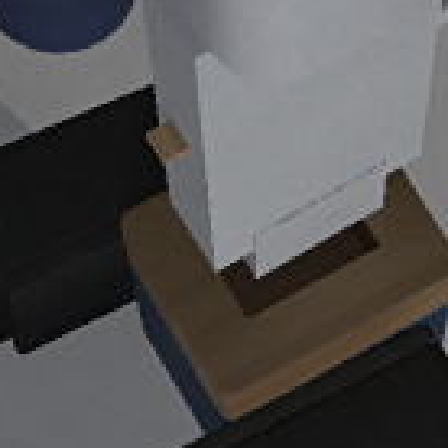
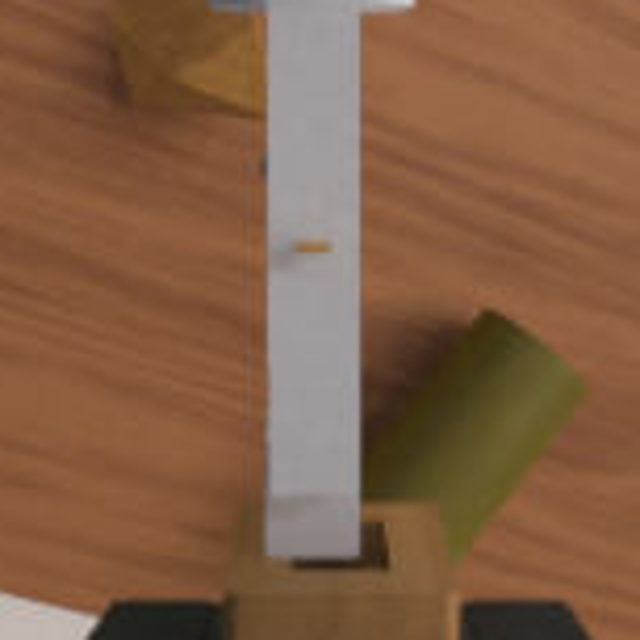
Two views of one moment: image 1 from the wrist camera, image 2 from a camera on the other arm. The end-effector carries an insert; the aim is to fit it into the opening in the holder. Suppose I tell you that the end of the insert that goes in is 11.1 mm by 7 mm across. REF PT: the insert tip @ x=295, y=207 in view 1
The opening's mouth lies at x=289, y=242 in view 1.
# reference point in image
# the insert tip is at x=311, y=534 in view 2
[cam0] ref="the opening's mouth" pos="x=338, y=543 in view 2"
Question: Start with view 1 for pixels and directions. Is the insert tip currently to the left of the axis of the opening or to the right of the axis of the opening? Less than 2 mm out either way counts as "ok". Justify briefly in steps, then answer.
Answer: Tip at x=295, y=207, opening at x=289, y=242
Gap along the axis ≈ 0.1 mm
Pushed straight in, it lands at x=295, y=208
Its miss has a component of 6.4 px to the right
Scale that way ≈ 13.19 px/mm
Offset = 6.4 / 13.19 = 0.5 mm
=> ok
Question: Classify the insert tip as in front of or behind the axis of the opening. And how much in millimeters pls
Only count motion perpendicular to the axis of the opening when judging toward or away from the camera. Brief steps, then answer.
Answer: View 1: tip at x=295, y=207, opening at x=289, y=242
View 2: tip at x=311, y=534, opening at x=338, y=543
Let g be the gap along the axis, d the offset away from view 1's camera, and s the offset to the right in view 1
s ≈ 0.5 mm
In view 1 it looks 2.6 mm out along the axis: 0.36 g + 0.93 d = 2.6
In view 2 it looks 0.7 mm out along the axis: 0.95 g + 0.16 d + 0.28 s = 0.7
Solving: g = 0.1 mm, d = 2.7 mm
=> Behind, 2.7 mm
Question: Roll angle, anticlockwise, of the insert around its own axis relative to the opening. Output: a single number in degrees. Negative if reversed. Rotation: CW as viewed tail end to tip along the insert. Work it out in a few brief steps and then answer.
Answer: Across its tip, its midline runs from x=236, y=242 to x=355, y=173
Matched to the opening, that would run from x=235, y=240 to x=355, y=175
So it's rolled about 1° anticlockwise
=> 1
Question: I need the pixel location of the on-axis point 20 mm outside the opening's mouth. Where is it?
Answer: x=288, y=134
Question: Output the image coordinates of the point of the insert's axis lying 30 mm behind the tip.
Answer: x=295, y=28
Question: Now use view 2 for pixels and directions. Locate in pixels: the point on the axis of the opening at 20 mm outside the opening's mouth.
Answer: x=339, y=286
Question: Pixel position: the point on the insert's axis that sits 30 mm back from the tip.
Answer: x=311, y=152
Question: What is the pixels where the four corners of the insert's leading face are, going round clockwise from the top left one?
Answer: x=270, y=513, x=350, y=512, x=357, y=557, x=268, y=558
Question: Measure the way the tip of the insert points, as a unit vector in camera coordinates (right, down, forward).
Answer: [0.00, 1.00, 0.08]
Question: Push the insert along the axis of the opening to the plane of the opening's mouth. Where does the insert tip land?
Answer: x=311, y=536
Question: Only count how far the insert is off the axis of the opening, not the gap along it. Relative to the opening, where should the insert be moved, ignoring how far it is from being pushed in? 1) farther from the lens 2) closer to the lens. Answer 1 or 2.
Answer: 2
